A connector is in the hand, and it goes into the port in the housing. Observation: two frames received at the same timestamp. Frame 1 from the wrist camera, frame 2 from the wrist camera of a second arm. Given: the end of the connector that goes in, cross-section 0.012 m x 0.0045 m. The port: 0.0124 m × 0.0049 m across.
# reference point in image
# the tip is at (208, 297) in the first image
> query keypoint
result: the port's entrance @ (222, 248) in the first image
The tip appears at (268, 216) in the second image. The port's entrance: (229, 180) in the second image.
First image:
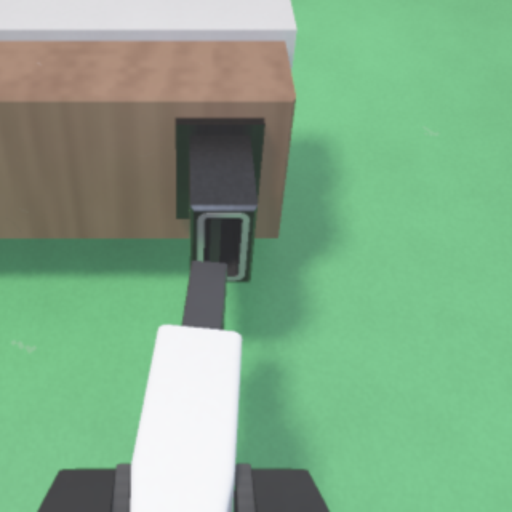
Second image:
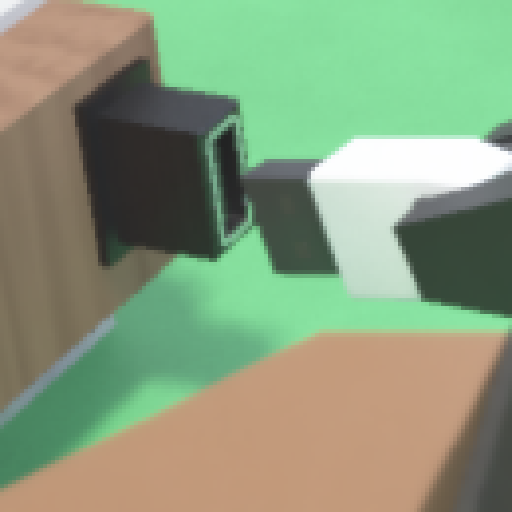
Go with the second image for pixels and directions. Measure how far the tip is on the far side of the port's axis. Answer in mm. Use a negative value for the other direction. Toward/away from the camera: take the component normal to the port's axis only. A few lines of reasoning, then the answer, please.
The second image: tip at (268, 216), port at (229, 180)
The first image: tip at (208, 297), port at (222, 248)
Let g be the gap along the axis, d the offset away from the second image's camera, and s the offset downward in the second image
s ≈ 3.1 mm
In the second image it looks 4.8 mm out along the axis: 0.85 g + 0.52 d = 4.8
In the first image it looks -2.1 mm across the axis (right is positive): 0.79 d - 0.61 s = -2.1
Solving: g = 5.8 mm, d = -0.3 mm
Answer: -0.3

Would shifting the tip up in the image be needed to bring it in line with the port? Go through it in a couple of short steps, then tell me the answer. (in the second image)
Tip at (268, 216), port at (229, 180)
Gap along the axis ≈ 5.8 mm
Pushed straight in, it lands at (223, 208)
Its miss has a component of 28.6 px down in the image
Scale that way ≈ 9.23 px/mm
Offset = 28.6 / 9.23 = 3.1 mm
Answer: Yes

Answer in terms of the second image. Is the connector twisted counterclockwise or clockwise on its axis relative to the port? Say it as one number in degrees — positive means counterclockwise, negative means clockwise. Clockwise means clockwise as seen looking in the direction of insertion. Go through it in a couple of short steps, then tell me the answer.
Across its tip, its midline runs from (251, 167) to (285, 265)
Matched to the port, that would run from (251, 167) to (285, 265)
So it's rolled about 0°
Answer: 0

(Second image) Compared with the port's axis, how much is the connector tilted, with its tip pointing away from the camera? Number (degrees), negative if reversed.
13

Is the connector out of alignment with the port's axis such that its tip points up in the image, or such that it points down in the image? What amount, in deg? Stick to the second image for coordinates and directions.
Down, 7°

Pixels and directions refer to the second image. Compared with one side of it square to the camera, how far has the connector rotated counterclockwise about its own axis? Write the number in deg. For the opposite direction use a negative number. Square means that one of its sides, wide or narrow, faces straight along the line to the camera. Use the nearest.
28
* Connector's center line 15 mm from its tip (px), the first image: (196, 398)
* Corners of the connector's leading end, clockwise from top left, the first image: (191, 258), (227, 262), (224, 334), (189, 331)
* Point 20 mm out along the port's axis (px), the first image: (230, 399)
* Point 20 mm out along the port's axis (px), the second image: (389, 208)
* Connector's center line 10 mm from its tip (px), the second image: (337, 218)
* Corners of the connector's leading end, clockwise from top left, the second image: (238, 176), (264, 157), (298, 255), (272, 275)
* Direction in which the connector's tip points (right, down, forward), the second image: [-0.85, 0.02, 0.53]
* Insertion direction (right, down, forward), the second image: [-0.93, -0.13, 0.34]
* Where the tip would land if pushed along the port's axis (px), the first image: (207, 259)

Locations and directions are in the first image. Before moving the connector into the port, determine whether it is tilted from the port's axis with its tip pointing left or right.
Right

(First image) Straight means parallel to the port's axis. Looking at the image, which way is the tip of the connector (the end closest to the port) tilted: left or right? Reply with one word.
right
